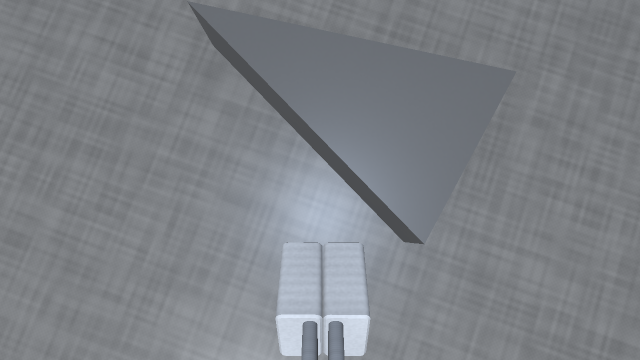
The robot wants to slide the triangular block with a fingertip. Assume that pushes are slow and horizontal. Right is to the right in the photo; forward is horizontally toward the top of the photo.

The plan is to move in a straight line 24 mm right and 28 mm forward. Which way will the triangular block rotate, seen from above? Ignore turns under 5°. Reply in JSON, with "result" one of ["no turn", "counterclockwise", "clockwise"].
{"result": "counterclockwise"}

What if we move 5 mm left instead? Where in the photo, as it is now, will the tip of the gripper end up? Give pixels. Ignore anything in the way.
[303, 263]

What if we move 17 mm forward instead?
[322, 198]
